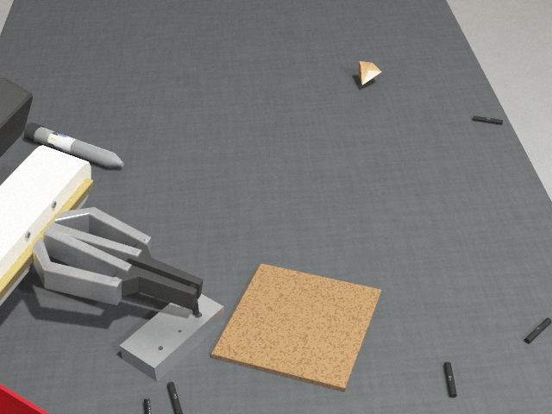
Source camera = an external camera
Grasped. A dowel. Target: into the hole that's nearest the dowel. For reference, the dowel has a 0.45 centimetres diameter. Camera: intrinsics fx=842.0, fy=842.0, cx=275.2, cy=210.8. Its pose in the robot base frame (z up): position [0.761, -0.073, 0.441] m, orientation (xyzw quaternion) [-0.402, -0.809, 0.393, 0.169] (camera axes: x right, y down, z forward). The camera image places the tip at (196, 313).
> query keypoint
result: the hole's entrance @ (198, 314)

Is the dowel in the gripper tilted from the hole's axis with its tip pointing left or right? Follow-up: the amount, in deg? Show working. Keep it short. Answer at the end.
Tip at (196, 313)
20 mm back along its center line: (193, 292)
If it were straight, that would be at (193, 292)
The difference has a component of 0.3 px right
At about 1.47 px/mm, that's 0.3 / 1.47 = 0.2 mm
Its top leans asin(0.2 / 20) = 1° that way, so its tip points left
Answer: Left, 1 degree
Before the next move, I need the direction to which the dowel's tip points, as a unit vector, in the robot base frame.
[0.00, -0.01, -1.00]
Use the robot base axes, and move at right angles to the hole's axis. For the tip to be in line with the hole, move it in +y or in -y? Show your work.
Move right ≈ 1.3 mm, along [-0.75, 0.66, 0.00]
Move away from the camera ≈ -0.7 mm, along [-0.66, -0.75, 0.00]
y: 1.3 × 0.66 + -0.7 × -0.75 = 1.4 mm
Answer: +y
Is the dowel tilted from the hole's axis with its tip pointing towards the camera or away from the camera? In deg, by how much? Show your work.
If it were straight, the dowel would be seen about 44° from end-on
It's seen about 44° from end-on
Its top leans 44 - 44 = 0°
Answer: 0 degrees
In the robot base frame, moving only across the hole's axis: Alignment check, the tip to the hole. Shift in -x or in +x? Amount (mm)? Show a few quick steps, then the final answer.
Move right ≈ 1.3 mm, along [-0.75, 0.66, 0.00]
Move away from the camera ≈ -0.7 mm, along [-0.66, -0.75, 0.00]
x: 1.3 × -0.75 + -0.7 × -0.66 = -0.5 mm
Answer: -x, 0.5 mm
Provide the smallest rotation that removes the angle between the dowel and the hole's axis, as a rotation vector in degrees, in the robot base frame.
[1, 0, 0]
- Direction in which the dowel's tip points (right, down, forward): [0.03, 0.77, 0.64]
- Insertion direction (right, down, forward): [0.04, 0.77, 0.63]
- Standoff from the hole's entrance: 1.5 mm
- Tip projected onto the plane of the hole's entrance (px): (196, 314)
